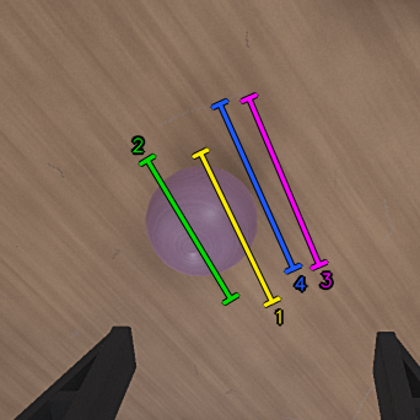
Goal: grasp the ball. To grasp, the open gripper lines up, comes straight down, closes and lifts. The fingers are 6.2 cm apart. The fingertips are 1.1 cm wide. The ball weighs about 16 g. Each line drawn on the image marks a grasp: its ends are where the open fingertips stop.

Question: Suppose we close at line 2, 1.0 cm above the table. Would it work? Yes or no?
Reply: Yes
